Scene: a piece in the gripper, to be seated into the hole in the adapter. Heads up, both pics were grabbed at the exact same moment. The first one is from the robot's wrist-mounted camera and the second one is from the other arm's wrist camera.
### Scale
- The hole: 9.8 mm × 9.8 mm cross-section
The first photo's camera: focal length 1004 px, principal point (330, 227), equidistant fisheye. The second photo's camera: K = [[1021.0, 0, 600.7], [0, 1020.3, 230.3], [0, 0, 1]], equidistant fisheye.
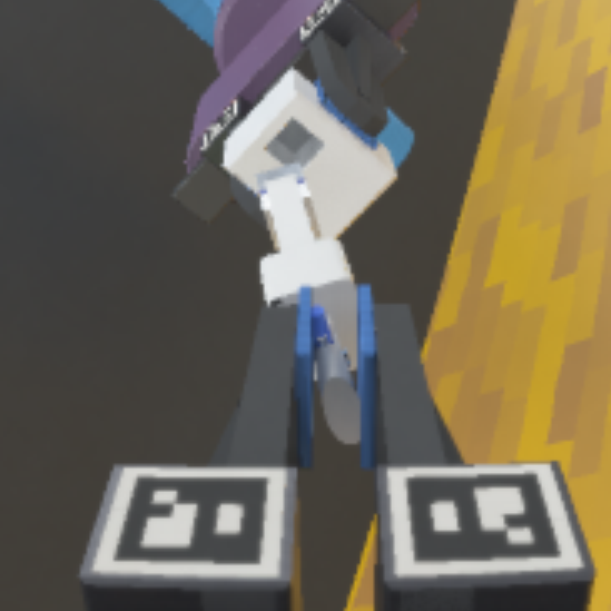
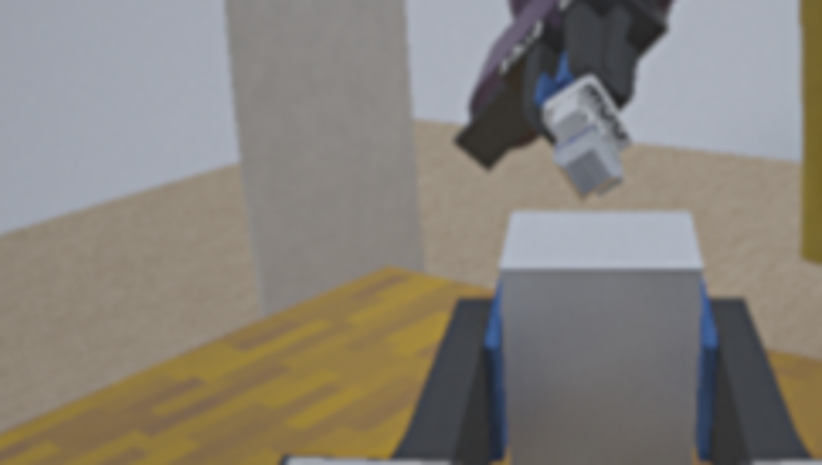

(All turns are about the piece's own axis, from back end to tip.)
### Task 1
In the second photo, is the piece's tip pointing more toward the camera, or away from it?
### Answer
Toward

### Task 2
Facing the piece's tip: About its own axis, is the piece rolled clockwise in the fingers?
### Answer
Yes

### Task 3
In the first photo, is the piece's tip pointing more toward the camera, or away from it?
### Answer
Away
